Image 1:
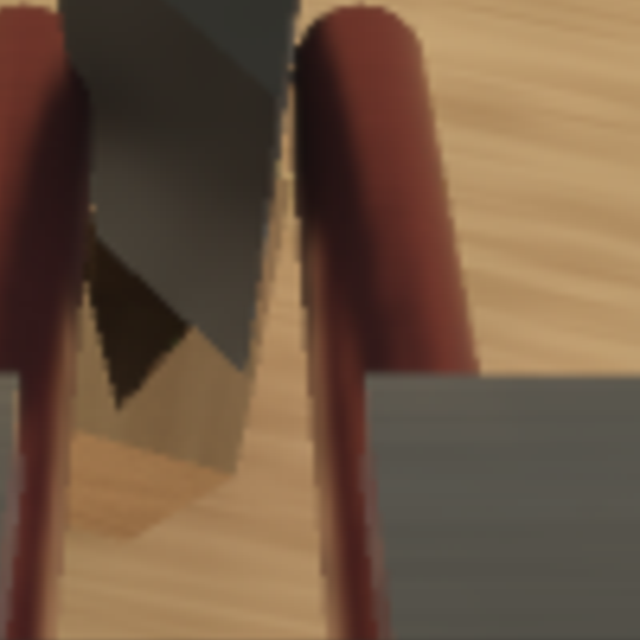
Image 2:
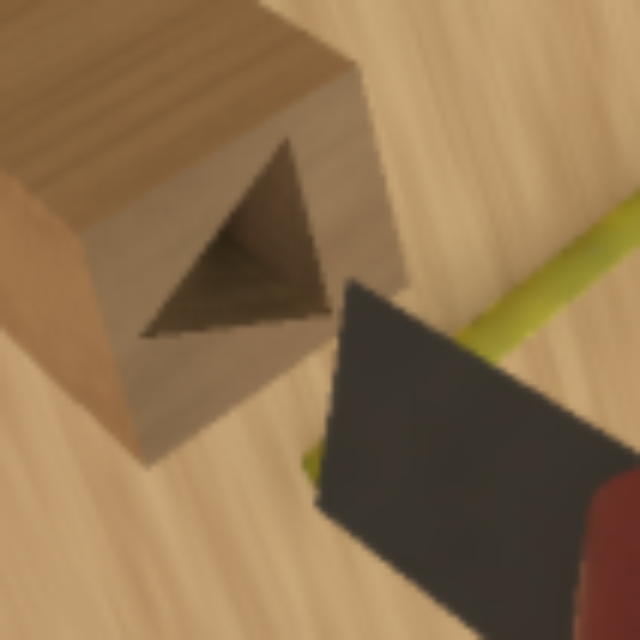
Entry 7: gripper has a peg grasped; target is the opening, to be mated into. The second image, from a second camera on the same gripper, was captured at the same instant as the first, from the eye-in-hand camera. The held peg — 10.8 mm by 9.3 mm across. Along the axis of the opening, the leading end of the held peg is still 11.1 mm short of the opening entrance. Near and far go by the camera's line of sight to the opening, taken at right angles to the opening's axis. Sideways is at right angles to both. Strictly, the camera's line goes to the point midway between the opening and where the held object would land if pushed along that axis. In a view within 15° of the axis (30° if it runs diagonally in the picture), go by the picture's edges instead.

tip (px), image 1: (206, 258)
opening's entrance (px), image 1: (146, 289)
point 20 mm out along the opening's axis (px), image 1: (201, 222)
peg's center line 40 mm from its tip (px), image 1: (211, 66)
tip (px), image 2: (386, 382)
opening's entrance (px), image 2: (255, 262)
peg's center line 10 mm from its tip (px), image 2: (498, 456)
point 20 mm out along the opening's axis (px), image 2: (485, 442)
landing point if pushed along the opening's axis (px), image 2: (266, 287)
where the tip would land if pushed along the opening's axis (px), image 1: (175, 293)
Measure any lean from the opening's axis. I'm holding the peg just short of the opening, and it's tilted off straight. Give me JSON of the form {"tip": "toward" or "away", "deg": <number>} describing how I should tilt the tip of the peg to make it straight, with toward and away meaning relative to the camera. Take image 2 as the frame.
{"tip": "toward", "deg": 9}
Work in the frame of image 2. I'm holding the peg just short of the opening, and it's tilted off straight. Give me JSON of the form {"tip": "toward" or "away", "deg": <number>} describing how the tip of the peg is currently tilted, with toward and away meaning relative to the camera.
{"tip": "away", "deg": 9}
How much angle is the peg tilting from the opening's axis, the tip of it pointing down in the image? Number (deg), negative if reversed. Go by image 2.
3
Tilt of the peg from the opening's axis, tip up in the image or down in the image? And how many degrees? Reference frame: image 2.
down, 3°
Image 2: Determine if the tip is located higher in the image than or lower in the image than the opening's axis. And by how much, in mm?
lower, 1 mm
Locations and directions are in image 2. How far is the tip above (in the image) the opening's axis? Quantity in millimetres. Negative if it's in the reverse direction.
-1
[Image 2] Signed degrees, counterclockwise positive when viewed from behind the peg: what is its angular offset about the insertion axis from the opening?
+32
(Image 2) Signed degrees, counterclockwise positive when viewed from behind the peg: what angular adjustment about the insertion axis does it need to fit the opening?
-32
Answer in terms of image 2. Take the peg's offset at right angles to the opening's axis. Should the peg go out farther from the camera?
No
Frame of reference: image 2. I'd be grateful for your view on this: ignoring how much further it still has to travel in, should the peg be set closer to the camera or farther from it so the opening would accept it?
closer
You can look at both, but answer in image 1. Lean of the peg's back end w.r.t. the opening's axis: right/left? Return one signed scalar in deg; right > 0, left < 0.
-9
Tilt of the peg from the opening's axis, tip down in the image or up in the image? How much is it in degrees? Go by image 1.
down, 1°
